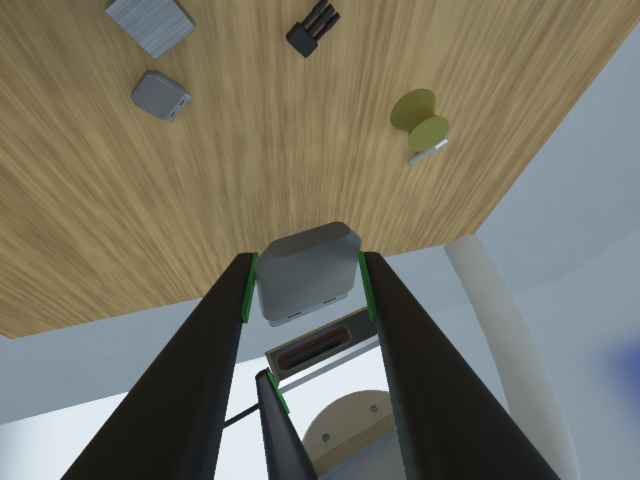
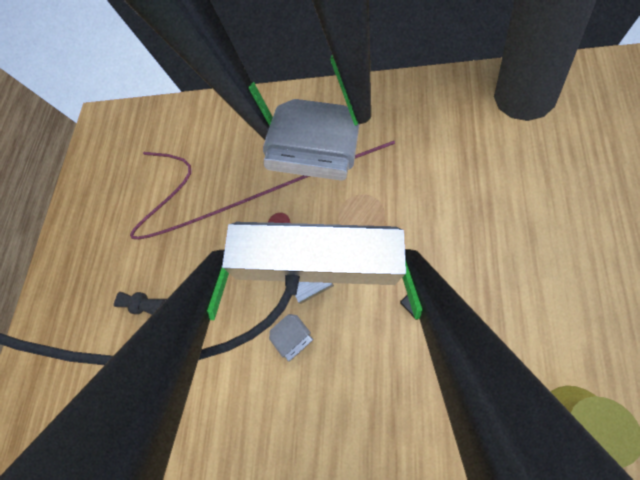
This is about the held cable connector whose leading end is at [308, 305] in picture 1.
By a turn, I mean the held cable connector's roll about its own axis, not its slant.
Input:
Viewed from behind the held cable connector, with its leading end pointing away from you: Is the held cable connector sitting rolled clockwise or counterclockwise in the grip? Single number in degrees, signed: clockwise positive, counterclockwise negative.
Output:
-26

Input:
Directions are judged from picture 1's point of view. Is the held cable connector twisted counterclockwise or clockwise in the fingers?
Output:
counterclockwise

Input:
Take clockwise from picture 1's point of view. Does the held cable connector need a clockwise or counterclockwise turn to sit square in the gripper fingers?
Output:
clockwise
